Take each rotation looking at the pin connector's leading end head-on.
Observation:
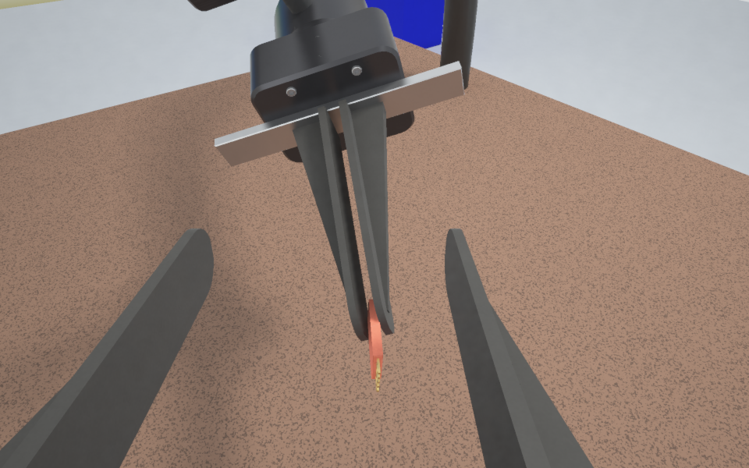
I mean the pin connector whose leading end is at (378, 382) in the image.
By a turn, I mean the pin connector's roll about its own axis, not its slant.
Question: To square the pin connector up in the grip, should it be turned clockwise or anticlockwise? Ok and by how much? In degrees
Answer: 19° anticlockwise
